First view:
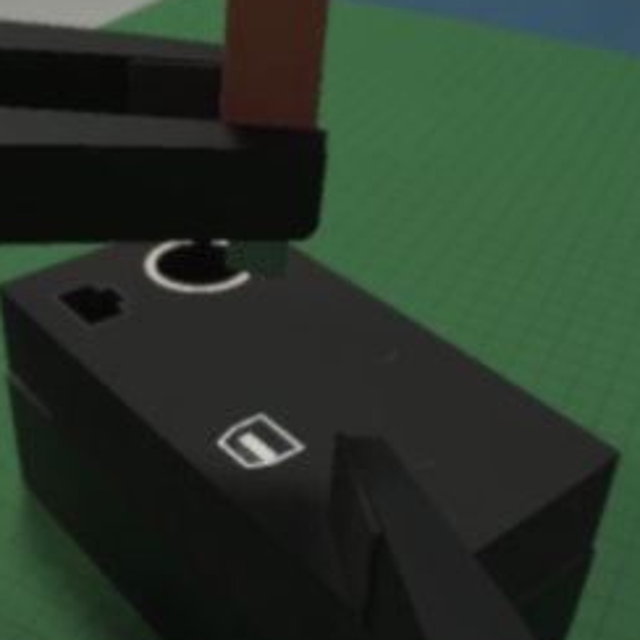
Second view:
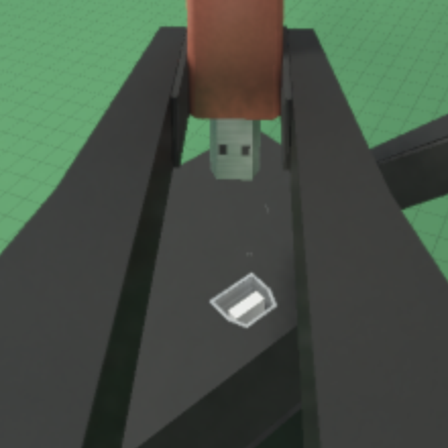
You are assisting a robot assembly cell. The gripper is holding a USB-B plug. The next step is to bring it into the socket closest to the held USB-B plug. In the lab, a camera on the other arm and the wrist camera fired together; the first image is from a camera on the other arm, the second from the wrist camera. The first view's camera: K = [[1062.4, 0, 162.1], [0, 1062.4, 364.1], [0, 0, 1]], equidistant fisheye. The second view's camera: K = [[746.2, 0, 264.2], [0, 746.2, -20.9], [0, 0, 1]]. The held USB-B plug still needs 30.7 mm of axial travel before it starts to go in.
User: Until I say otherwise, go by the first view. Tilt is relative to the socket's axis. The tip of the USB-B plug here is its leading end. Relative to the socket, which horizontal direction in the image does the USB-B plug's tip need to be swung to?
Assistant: Right
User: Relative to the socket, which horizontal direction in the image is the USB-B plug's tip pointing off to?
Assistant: Left
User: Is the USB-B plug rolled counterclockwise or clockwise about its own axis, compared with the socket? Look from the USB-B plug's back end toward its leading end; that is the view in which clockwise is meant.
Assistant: Clockwise
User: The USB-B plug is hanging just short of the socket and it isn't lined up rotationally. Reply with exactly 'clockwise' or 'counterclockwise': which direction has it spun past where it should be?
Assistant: clockwise
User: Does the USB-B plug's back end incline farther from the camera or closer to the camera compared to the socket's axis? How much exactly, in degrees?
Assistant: Closer, 5°
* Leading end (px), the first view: (255, 257)
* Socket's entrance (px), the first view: (257, 442)
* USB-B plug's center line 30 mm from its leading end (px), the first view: (273, 37)
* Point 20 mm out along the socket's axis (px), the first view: (260, 325)
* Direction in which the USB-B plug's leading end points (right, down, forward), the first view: [-0.02, 0.76, 0.65]
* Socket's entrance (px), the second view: (246, 301)
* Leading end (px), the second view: (235, 167)
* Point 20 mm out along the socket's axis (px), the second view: (236, 215)
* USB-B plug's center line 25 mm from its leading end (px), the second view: (236, 27)
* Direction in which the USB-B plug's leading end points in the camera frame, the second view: [-0.02, 0.94, 0.35]
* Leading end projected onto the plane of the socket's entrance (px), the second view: (250, 304)
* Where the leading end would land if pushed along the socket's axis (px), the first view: (252, 446)
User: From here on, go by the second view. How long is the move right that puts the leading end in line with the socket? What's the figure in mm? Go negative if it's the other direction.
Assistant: -1
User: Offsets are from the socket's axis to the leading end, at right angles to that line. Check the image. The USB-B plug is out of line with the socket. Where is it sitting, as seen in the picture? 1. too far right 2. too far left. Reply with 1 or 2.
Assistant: 1
